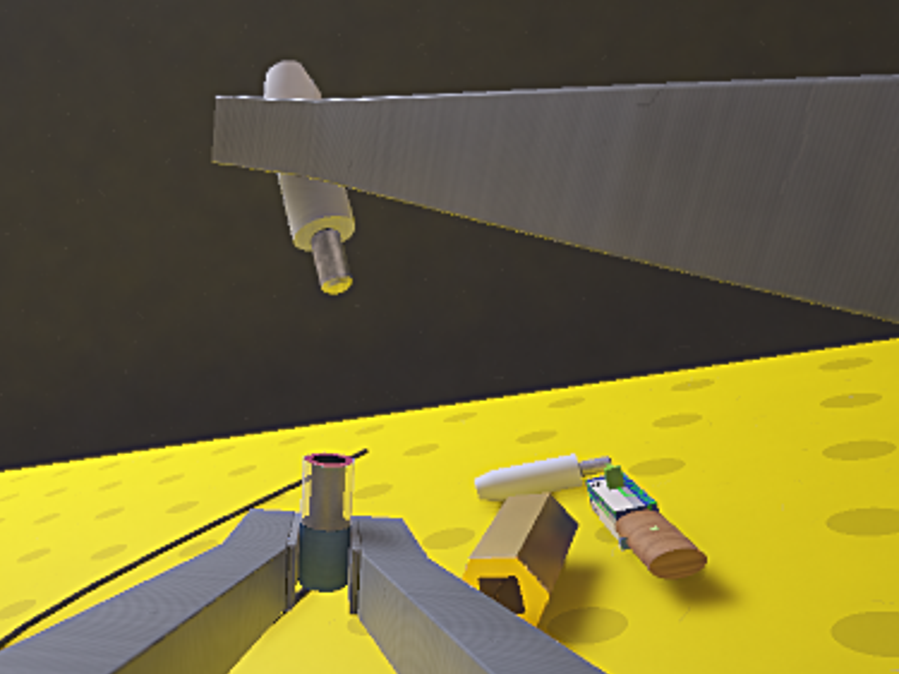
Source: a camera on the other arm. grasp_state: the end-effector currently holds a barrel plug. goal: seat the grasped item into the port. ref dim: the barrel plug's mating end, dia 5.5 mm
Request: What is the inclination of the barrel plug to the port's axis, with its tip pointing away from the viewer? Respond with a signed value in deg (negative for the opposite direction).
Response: -29
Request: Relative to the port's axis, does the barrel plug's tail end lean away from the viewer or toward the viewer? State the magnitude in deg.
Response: away, 29°
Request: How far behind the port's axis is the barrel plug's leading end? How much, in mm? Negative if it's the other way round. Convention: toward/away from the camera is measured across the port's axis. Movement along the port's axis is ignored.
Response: 2.2
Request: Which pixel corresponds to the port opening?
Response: (329, 459)
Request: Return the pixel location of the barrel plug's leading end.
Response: (337, 288)
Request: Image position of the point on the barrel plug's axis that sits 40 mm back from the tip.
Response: (291, 100)
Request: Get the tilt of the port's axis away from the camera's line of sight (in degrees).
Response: 74°
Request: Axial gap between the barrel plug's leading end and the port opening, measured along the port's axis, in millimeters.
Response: 30.6 mm
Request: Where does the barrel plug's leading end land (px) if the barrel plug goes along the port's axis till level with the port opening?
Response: (328, 456)
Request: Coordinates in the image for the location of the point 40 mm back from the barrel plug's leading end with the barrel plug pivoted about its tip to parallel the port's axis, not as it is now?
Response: (351, 41)
